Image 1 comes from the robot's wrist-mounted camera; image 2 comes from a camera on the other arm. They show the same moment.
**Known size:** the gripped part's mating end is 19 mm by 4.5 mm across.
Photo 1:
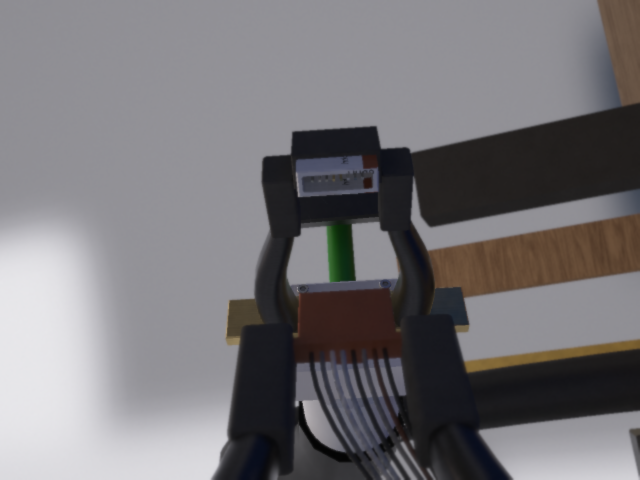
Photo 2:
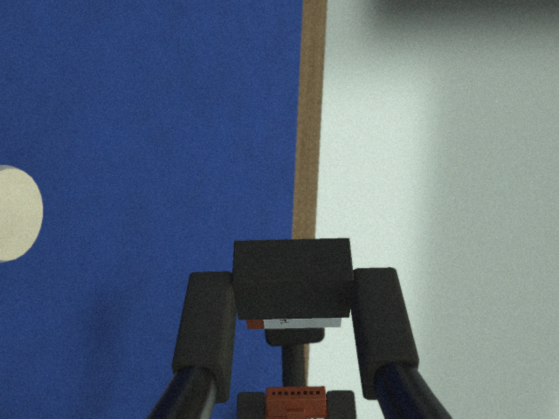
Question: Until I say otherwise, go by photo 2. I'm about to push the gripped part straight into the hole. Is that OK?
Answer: Yes. It's lined up and straight, so slide it straight in.
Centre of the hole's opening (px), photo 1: [337, 182]
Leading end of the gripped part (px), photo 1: [344, 297]
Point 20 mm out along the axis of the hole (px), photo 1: [340, 221]
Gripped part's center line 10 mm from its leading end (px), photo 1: [346, 329]
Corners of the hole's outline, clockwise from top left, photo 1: [301, 176], [373, 171], [373, 188], [302, 192]
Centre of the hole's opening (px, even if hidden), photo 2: [293, 314]
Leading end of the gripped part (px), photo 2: [295, 393]
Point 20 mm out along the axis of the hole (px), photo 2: [294, 350]
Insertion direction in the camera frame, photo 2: [-0.03, -0.64, -0.77]
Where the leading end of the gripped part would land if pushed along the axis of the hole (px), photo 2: [293, 314]
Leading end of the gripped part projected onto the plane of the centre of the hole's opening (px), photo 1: [337, 182]
